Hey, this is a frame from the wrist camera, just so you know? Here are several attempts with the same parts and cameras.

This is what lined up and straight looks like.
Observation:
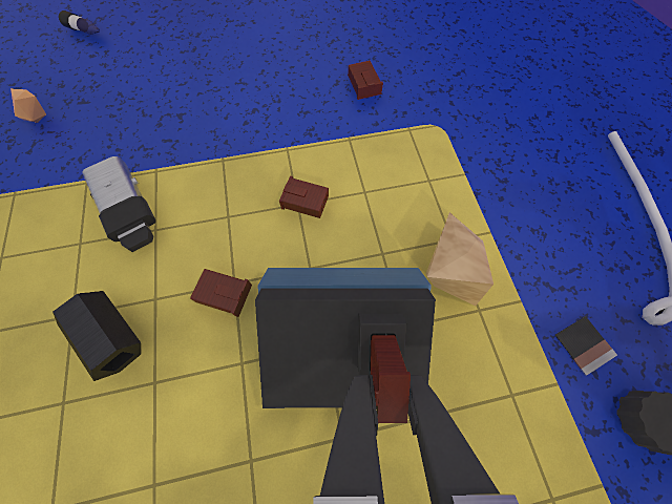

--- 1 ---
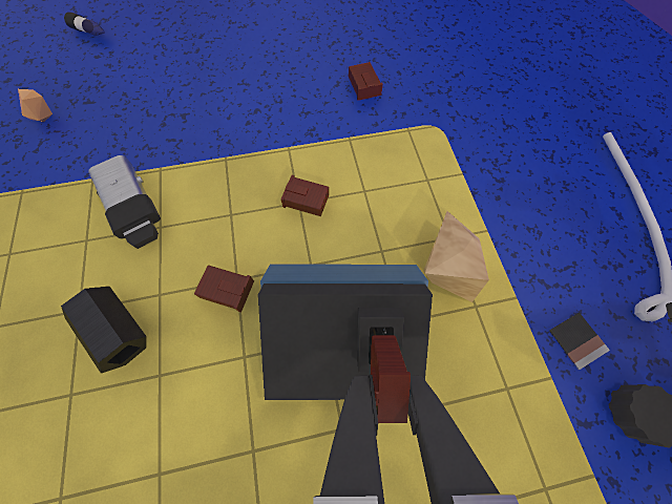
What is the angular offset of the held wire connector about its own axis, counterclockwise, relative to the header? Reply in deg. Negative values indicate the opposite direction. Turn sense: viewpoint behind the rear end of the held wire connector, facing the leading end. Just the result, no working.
0
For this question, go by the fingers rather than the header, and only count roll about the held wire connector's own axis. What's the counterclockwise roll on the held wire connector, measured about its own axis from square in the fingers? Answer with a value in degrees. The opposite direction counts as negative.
0
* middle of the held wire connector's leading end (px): (382, 354)
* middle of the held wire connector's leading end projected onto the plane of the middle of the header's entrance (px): (380, 346)

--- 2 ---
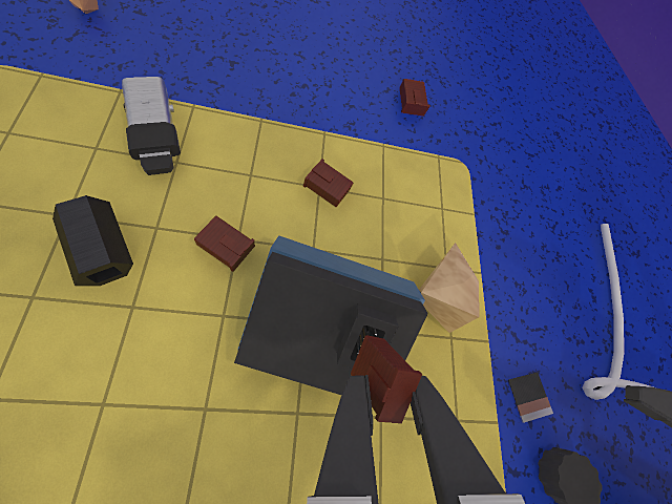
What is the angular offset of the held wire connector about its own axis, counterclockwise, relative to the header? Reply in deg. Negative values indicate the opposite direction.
-2
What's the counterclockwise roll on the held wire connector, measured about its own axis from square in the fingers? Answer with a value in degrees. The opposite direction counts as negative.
-22
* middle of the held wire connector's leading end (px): (367, 356)
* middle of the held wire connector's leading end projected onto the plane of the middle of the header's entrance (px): (365, 342)

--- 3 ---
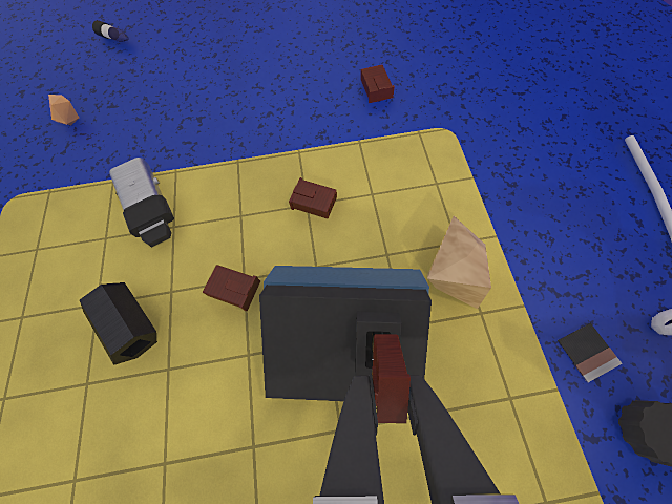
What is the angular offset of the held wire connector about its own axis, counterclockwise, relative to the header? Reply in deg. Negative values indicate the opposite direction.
0
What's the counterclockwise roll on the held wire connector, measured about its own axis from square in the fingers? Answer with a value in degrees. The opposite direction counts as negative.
0
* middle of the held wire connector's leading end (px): (385, 352)
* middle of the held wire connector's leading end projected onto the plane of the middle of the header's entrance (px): (384, 344)

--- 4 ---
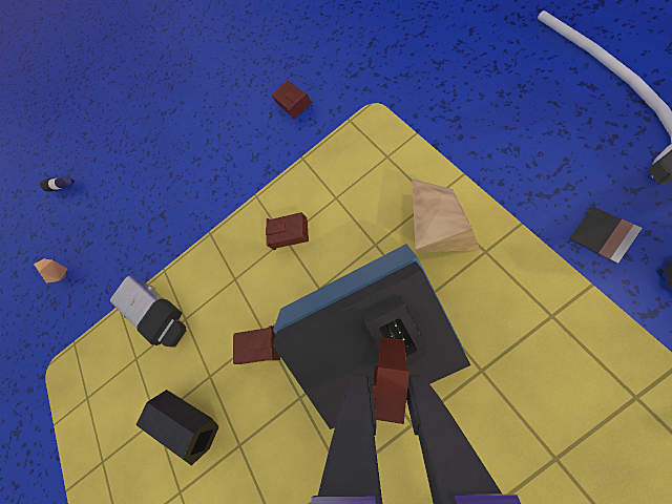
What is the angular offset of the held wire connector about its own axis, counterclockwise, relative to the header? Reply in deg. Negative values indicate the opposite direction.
-32
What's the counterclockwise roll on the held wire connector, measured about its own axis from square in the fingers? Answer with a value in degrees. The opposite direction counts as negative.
-4
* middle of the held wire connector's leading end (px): (390, 358)
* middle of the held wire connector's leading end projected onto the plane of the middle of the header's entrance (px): (387, 347)

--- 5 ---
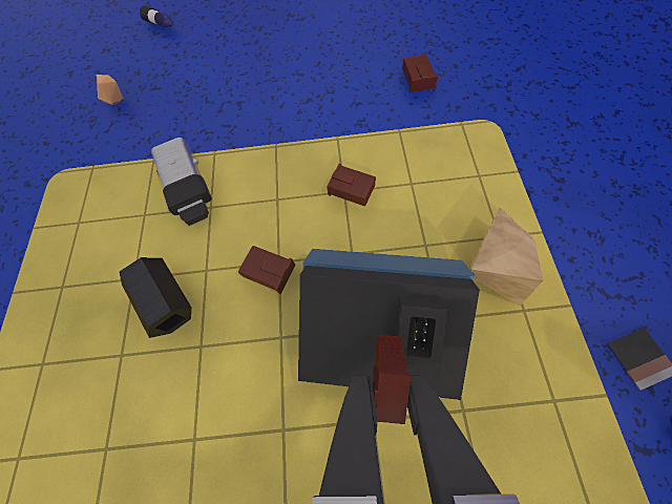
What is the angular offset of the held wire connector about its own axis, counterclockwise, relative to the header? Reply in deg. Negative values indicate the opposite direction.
0
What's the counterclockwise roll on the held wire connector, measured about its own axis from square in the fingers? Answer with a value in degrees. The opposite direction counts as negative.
-2
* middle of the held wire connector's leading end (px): (387, 354)
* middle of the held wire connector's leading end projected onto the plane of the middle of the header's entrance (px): (387, 348)

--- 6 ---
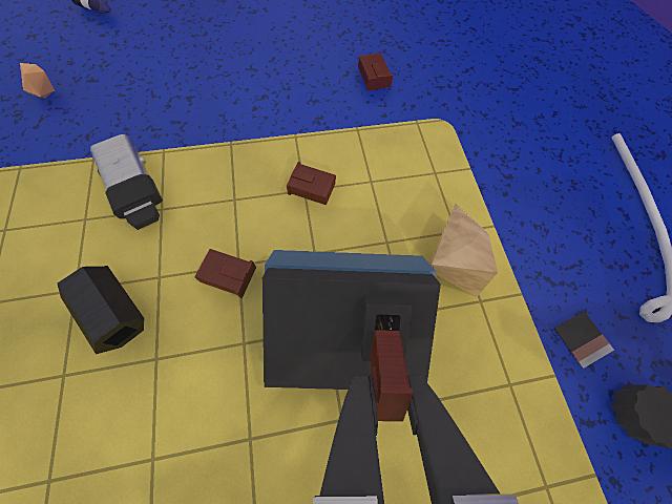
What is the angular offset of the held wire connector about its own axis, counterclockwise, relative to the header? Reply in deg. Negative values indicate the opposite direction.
0
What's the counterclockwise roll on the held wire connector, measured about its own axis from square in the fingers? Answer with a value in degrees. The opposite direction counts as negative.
-2
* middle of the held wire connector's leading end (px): (384, 344)
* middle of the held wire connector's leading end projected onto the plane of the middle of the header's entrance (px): (382, 336)

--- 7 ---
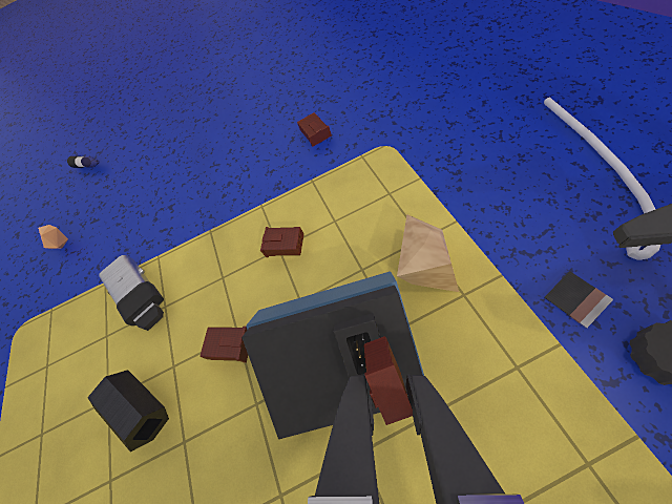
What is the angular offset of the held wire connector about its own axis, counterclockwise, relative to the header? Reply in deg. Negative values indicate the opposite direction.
5
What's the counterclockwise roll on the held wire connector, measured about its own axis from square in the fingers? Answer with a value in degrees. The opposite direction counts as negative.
23
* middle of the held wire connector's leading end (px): (382, 359)
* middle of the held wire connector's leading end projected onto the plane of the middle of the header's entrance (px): (380, 348)
